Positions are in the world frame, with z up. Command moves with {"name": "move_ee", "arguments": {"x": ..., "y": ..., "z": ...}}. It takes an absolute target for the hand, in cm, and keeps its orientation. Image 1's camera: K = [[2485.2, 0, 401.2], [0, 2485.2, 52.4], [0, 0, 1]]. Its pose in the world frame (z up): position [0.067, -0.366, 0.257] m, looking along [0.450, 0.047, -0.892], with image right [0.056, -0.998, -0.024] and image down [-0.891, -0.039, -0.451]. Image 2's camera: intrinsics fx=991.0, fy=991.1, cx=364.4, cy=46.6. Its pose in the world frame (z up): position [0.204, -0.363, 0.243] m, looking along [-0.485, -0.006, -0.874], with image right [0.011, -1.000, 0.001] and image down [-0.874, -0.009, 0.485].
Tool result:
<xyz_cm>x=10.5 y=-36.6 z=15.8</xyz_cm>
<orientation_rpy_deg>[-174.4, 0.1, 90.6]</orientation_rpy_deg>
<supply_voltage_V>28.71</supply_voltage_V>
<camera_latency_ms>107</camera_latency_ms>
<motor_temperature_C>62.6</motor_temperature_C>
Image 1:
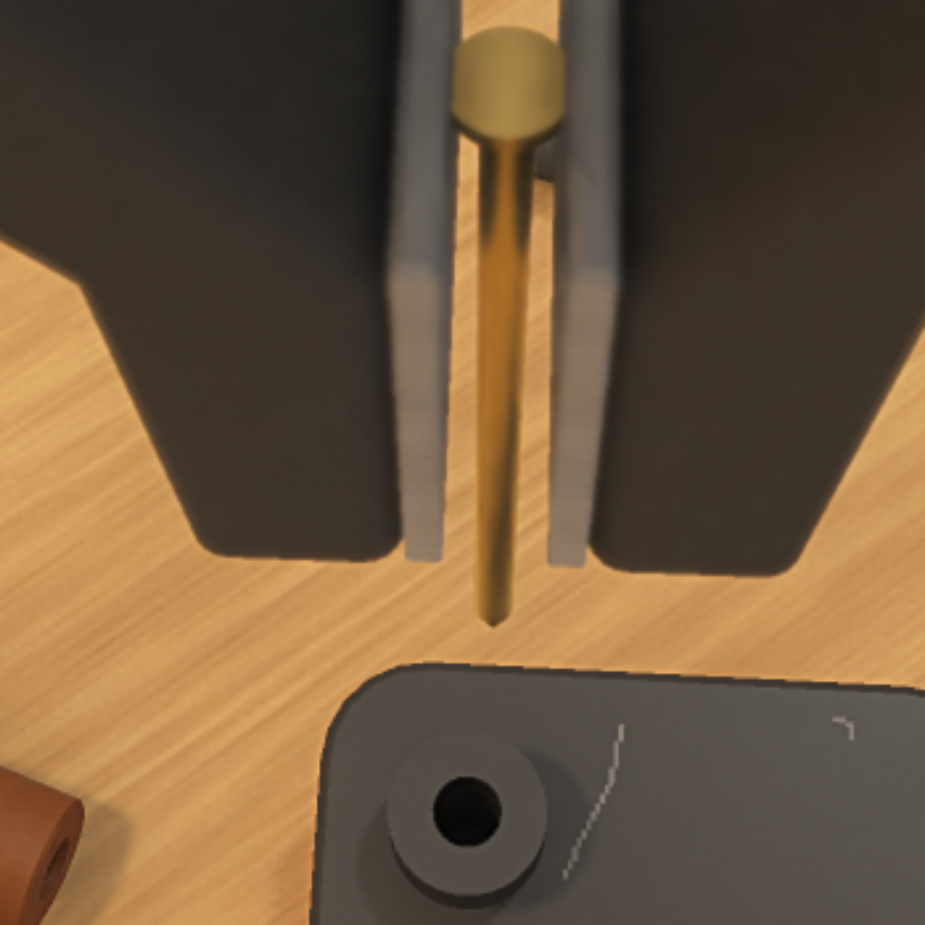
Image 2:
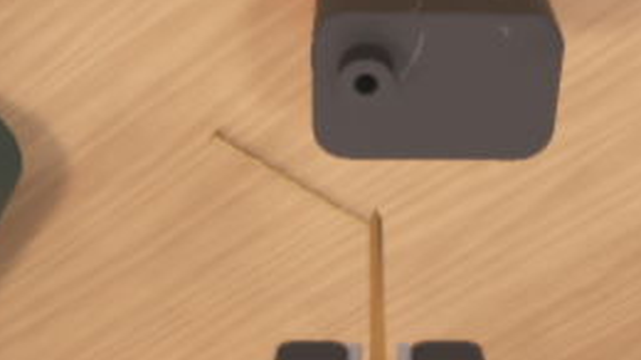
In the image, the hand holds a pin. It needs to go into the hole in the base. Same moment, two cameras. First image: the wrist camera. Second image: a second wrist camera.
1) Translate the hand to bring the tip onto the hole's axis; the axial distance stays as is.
{"name": "move_ee", "arguments": {"x": 10.2, "y": -36.5, "z": 15.8}}

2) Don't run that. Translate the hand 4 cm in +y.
{"name": "move_ee", "arguments": {"x": 10.5, "y": -32.6, "z": 15.8}}
